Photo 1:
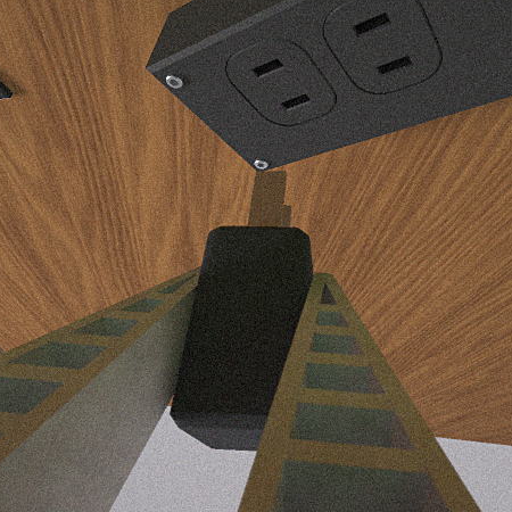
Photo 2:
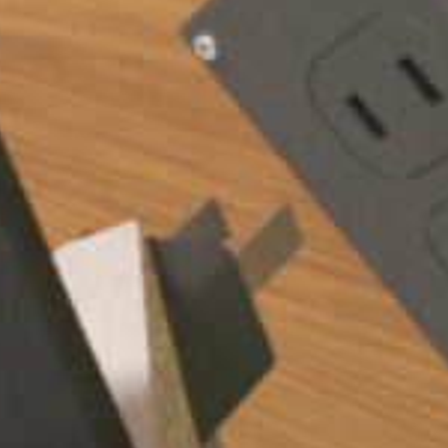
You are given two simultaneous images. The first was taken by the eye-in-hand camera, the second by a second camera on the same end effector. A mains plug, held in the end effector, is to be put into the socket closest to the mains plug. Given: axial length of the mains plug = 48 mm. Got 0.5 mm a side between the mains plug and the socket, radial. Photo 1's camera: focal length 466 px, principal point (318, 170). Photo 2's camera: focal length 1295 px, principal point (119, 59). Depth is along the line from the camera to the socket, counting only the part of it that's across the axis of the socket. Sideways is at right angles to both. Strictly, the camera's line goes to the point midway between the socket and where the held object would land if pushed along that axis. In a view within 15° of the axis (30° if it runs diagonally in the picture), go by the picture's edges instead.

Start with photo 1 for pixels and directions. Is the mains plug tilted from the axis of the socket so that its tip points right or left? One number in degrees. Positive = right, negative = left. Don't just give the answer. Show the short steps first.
Tip at (275, 189)
30 mm back along its center line: (258, 326)
If it were straight, that would be at (253, 327)
The difference has a component of 4.2 px right
At about 5.57 px/mm, that's 4.2 / 5.57 = 0.8 mm
Its back end leans asin(0.8 / 30) = 2° that way, so its tip points left
=> -2

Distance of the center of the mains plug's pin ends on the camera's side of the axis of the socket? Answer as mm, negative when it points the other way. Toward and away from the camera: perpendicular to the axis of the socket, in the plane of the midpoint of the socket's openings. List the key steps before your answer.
Photo 1: tip at (275, 189), socket at (282, 86)
Photo 2: tip at (256, 216), socket at (391, 99)
Let g be the gap along the axis, d the offset away from photo 1's camera, and s the offset to the right in photo 1
s ≈ 2.2 mm
In photo 1 it looks 22.2 mm out along the axis: 0.7 g + 0.72 d - 0.01 s = 22.2
In photo 2 it looks -0.8 mm across the axis (down is positive): -0.72 d + 0.7 s = -0.8
Solving: g = 28.4 mm, d = 3.2 mm
=> -3.2

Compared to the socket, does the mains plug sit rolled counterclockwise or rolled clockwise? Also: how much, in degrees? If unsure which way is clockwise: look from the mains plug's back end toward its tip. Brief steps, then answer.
Across its tip, its midline runs from (260, 189) to (289, 190)
Matched to the socket, that would run from (263, 193) to (287, 186)
So it's rolled about 28° clockwise
=> Clockwise, 28 deg
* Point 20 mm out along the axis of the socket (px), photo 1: (271, 148)
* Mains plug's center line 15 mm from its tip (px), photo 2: (187, 284)
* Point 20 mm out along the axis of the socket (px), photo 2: (312, 173)
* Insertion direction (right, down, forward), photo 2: [0.65, -0.47, 0.60]
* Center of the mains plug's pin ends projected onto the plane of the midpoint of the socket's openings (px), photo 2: (374, 108)
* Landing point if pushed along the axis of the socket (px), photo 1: (289, 97)

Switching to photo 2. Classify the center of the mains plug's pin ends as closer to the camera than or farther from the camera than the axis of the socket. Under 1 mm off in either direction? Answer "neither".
Farther

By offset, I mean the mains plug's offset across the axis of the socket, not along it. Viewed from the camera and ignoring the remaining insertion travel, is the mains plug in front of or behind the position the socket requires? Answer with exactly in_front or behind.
behind
